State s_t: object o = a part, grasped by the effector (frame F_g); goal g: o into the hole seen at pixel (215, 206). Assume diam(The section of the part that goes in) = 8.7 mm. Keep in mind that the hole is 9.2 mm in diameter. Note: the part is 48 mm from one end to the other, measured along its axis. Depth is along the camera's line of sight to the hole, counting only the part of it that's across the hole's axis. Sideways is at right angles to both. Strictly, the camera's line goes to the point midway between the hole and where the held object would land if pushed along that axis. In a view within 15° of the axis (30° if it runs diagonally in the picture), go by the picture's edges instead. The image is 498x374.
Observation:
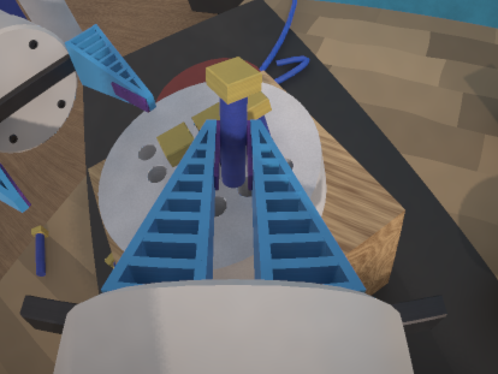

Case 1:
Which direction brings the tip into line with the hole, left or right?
left

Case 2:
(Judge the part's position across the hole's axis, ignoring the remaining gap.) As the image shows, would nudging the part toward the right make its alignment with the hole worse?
Yes

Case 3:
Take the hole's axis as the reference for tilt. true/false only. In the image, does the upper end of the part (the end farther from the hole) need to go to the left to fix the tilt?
true
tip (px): x=233, y=179
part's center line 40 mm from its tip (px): x=233, y=91
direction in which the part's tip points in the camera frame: [0.00, 0.82, 0.58]
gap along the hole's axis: 0.92 cm
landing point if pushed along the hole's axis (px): x=239, y=191
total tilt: 17°
